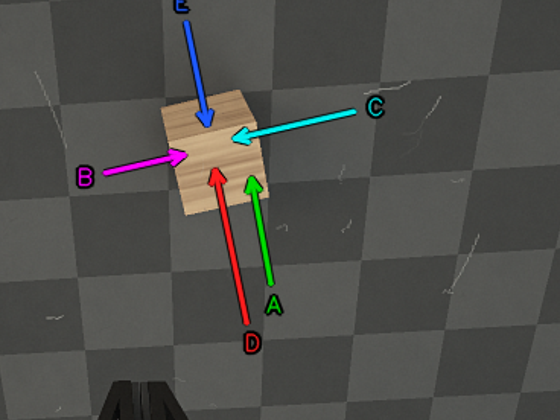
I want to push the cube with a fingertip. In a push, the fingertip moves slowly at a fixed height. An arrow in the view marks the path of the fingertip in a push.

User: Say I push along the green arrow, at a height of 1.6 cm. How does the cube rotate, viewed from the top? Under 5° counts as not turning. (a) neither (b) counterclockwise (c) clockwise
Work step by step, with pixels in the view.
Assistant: The push goes from (270, 283) to (251, 178).
In the view, it goes mostly up.
The center of mass is at (212, 150). Projected to the push's height, it's at (216, 160).
The push's line passes right of the center of mass.
Pushing up, right of the center of mass, turns it counterclockwise.
Answer: b
